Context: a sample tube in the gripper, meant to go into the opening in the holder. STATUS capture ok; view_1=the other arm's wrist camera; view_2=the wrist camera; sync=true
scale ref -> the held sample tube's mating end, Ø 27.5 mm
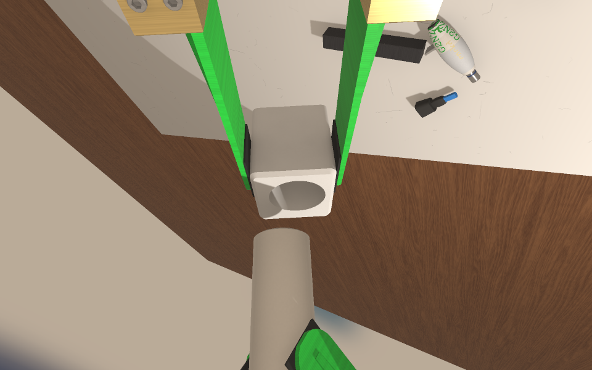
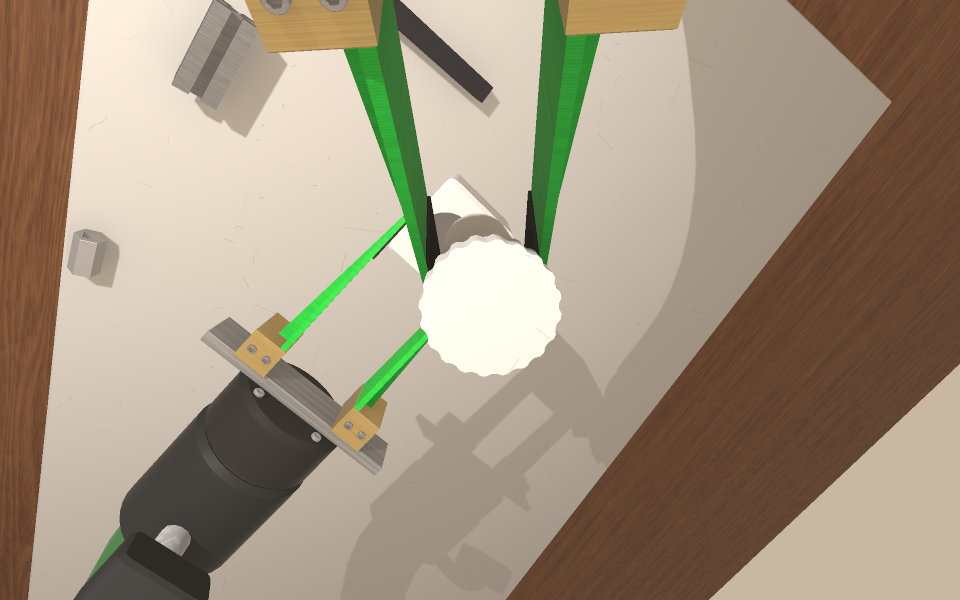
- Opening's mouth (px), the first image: (297,196)
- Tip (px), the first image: (281,237)
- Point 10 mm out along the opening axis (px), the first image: (298,214)
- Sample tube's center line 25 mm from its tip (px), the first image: (282,290)
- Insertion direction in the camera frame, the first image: [-0.05, -0.83, 0.56]
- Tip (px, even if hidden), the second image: (477,246)
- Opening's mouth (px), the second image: (445,244)
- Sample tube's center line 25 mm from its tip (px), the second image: (479,258)
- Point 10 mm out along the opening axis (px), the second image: (444,248)
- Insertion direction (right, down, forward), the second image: [0.00, -0.29, 0.96]
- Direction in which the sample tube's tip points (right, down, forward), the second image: [-0.04, -0.27, 0.96]
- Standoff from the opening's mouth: 16.3 mm
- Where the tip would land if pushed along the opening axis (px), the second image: (477,239)
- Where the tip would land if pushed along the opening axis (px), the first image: (281,208)
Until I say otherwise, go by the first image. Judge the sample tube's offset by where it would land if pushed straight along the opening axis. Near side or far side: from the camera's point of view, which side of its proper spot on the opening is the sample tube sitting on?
Far side
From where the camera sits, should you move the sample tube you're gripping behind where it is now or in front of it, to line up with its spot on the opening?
In front
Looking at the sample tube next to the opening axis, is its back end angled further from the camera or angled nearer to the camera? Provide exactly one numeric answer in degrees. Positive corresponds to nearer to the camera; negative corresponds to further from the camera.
-2
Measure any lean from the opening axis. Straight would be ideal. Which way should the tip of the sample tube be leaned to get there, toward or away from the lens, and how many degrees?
Away from the lens, 2°
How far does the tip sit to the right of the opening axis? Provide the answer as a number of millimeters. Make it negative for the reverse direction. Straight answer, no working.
-8.5
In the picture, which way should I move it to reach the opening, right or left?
right
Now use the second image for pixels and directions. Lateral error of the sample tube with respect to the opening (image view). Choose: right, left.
Right
